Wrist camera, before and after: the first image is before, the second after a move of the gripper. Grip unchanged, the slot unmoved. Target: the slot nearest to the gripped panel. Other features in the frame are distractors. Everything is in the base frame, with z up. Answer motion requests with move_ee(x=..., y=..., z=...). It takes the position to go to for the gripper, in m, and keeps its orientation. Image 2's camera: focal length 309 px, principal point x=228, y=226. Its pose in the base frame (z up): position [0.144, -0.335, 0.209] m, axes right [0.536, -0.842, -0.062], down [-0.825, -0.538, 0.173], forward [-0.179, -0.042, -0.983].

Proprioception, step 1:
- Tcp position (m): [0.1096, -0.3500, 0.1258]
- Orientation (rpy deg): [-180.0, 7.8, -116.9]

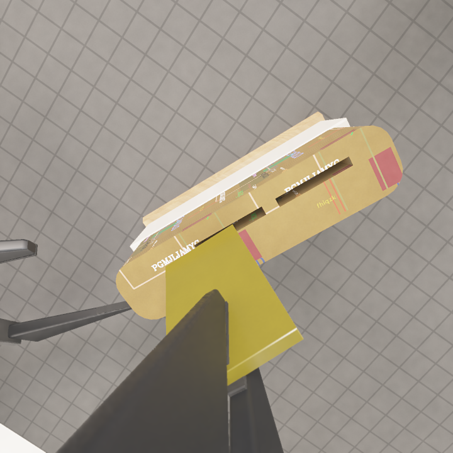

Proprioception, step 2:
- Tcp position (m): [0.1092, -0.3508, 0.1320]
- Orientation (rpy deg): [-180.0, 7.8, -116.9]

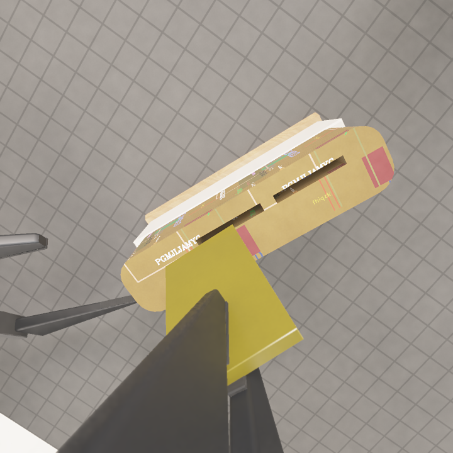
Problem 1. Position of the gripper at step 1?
[0.1096, -0.3500, 0.1258]
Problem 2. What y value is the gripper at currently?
-0.3508 m
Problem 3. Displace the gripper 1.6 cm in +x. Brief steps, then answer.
Now at [0.1092, -0.3508, 0.1320]
Move by [0.0160, 0.0000, 0.0000]
x: 0.1092 + 0.0160 = 0.1252
y: -0.3508 + 0.0000 = -0.3508
z: 0.1320 + 0.0000 = 0.1320
Answer: move_ee(x=0.1252, y=-0.3508, z=0.1320)
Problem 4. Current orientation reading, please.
[-180.0, 7.8, -116.9]
